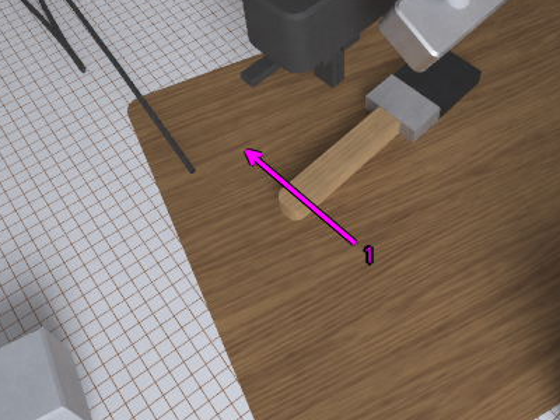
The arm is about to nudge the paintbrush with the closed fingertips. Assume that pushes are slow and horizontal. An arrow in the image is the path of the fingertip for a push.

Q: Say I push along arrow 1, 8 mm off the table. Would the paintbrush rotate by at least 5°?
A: Yes
